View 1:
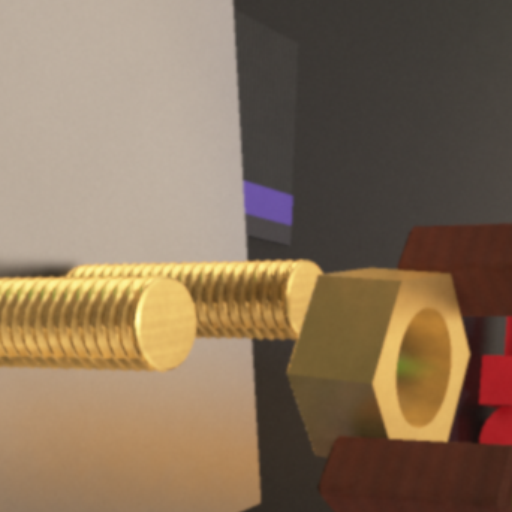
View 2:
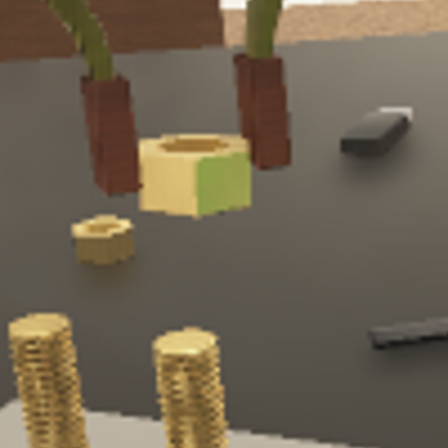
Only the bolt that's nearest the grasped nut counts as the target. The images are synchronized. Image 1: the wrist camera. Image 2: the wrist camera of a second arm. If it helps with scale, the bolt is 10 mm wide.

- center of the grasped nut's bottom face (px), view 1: [341, 358]
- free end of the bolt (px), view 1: [169, 323]
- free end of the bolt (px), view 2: [184, 341]
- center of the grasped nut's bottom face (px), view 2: [196, 201]
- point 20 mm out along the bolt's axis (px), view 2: [169, 218]
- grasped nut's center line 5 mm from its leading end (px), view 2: [195, 168]
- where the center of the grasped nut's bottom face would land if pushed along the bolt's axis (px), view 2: [212, 336]
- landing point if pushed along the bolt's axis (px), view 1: [148, 354]
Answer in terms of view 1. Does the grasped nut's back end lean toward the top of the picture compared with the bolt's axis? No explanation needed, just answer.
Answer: no
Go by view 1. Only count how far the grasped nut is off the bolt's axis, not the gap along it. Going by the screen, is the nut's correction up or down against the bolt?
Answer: The correction is up on the screen.
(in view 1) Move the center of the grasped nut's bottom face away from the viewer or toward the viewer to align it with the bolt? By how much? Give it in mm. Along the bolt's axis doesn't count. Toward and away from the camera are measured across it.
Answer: 3.1 mm away
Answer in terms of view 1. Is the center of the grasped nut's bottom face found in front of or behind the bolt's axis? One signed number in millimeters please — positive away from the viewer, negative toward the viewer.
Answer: -3.1
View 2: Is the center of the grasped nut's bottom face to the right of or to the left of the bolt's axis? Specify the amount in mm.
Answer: 4.4 mm right
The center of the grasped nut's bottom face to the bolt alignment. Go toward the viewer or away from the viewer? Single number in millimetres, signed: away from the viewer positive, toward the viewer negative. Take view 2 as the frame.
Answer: -0.5
